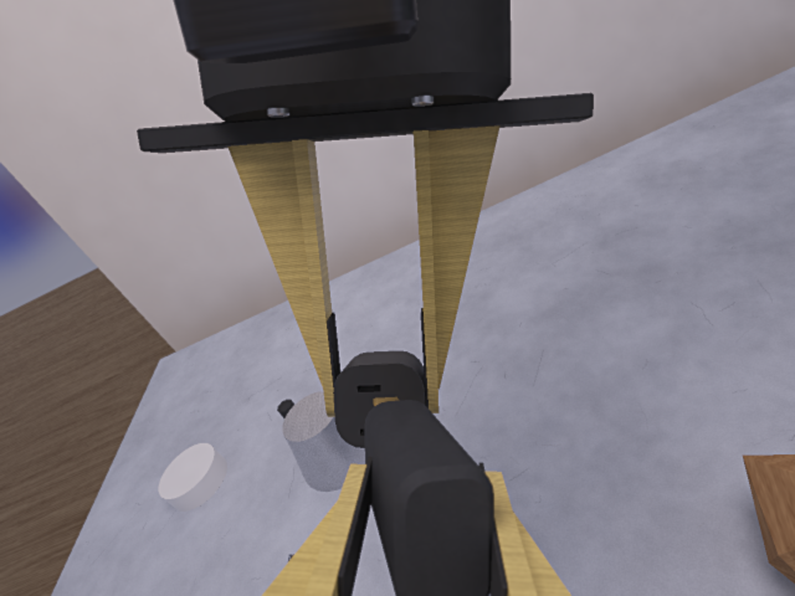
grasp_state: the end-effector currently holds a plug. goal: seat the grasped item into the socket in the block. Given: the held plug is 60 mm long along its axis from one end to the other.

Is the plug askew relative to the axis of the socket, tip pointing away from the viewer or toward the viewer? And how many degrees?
6° away
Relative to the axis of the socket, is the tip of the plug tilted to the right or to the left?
Left
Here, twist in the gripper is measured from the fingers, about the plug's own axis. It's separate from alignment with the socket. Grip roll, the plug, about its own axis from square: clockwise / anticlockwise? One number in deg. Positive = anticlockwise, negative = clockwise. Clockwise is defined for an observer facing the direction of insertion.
2
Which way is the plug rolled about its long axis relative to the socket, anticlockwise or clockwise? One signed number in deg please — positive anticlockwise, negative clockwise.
-2
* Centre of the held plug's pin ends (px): (385, 423)
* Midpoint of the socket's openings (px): (370, 410)
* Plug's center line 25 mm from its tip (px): (403, 458)
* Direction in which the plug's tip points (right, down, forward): [-0.18, -0.05, 0.98]
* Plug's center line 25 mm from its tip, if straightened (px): (374, 461)
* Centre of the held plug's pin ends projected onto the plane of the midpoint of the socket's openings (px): (388, 411)
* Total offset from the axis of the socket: 5.3 mm
